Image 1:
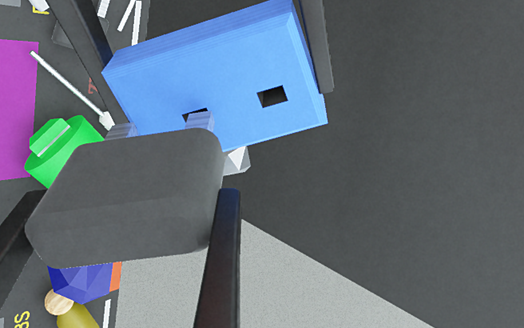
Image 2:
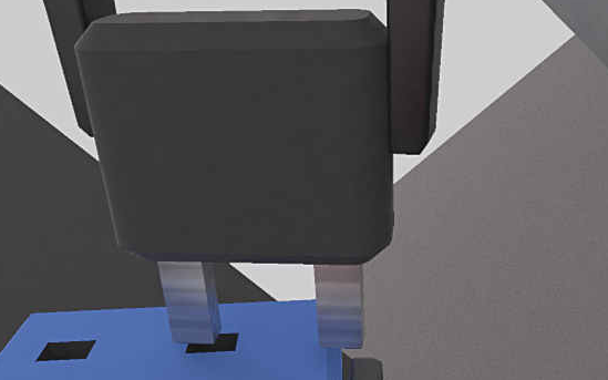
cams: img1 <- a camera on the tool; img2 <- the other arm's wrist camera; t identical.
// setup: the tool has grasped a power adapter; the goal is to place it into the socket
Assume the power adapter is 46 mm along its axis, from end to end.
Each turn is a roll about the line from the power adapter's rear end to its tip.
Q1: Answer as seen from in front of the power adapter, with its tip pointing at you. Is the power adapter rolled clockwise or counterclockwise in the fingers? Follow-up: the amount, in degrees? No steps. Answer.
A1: 9 deg clockwise
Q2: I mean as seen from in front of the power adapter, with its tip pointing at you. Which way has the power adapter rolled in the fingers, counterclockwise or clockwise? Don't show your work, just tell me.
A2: Clockwise
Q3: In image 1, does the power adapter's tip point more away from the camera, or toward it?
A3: Away
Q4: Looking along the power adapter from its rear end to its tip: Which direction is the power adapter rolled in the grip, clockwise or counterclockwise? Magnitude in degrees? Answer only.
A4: 9 deg counterclockwise
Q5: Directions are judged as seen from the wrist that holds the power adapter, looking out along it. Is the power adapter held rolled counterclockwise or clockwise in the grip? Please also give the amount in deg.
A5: 9 deg counterclockwise
